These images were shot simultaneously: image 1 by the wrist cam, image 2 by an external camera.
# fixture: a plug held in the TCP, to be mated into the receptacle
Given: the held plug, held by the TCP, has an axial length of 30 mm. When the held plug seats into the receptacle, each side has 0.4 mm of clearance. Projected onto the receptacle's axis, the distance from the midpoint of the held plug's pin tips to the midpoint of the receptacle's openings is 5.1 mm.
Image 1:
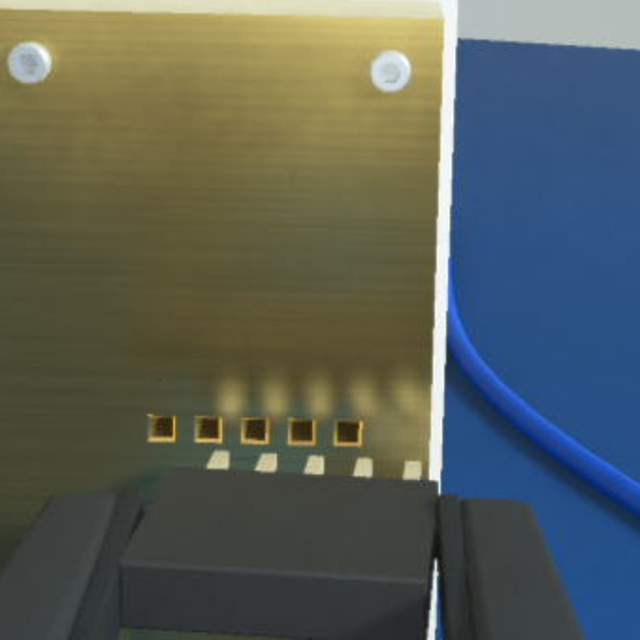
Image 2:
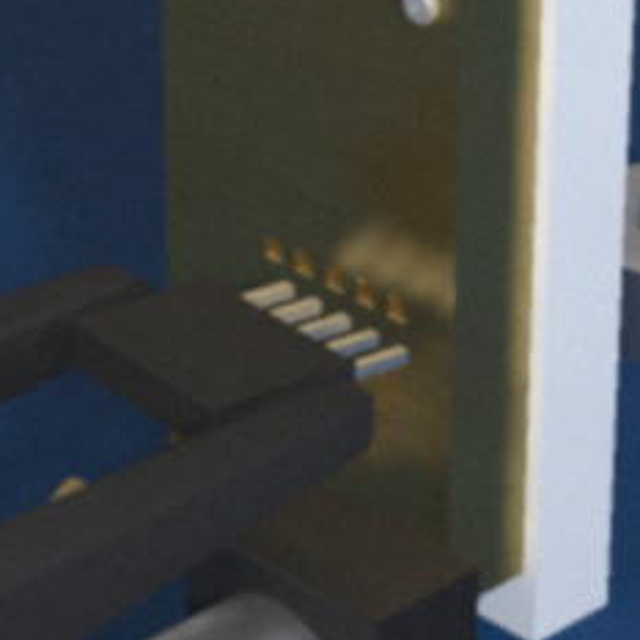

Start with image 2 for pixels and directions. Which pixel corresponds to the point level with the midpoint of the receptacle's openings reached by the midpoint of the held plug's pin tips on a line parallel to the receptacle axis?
[376, 306]
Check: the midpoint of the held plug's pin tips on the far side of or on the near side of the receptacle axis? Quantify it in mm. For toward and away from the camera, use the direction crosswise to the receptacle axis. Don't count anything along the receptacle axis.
4.9 mm to the near side
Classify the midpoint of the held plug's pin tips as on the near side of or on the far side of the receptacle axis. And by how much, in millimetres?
4.9 mm to the near side
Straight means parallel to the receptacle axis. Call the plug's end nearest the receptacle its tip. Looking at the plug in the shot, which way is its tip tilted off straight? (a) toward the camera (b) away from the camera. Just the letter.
a
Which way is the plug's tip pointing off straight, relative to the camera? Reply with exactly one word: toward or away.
toward
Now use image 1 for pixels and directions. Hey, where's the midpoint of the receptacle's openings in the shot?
[254, 431]
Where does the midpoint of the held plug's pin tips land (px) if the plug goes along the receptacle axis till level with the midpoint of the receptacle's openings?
[319, 441]
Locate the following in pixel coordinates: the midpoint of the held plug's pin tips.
[316, 462]
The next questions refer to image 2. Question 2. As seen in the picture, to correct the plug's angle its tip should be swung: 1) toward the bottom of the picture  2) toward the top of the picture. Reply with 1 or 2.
2
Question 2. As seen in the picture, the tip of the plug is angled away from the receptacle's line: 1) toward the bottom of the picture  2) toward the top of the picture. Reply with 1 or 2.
1
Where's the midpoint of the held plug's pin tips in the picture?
[345, 321]
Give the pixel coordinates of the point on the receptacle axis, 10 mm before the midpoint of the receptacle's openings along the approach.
[272, 306]
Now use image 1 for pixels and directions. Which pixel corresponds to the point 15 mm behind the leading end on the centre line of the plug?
[296, 526]
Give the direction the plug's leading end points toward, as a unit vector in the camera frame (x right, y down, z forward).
[0.10, -0.13, 0.99]
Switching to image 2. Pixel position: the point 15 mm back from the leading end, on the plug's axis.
[244, 354]
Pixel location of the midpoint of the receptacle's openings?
[333, 278]
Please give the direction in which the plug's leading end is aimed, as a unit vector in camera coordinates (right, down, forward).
[0.84, -0.22, 0.50]
